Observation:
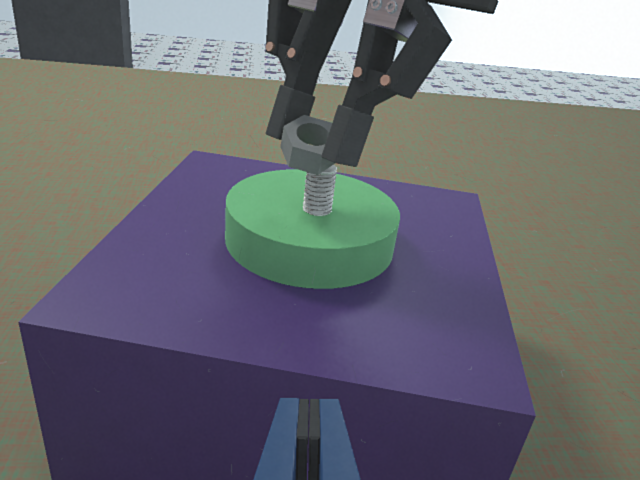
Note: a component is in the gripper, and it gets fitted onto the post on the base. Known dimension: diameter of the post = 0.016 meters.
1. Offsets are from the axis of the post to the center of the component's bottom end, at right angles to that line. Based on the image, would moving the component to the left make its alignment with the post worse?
Yes
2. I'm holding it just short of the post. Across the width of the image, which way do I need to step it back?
To the right.
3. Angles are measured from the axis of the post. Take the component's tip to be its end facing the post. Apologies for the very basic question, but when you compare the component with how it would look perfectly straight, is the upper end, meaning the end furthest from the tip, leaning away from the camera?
No
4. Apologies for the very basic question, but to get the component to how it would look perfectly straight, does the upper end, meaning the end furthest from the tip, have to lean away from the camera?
Yes
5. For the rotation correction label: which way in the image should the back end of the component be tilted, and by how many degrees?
Left, 6°
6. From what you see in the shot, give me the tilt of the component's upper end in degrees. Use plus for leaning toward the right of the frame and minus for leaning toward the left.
6°
